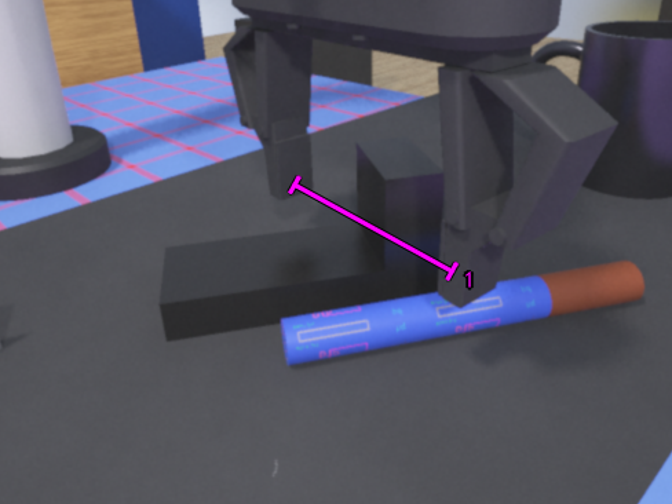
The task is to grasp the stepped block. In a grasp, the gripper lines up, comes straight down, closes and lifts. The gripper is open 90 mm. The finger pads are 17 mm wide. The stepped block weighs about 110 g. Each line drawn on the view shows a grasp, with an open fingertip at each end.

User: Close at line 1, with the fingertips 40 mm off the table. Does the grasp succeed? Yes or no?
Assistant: No
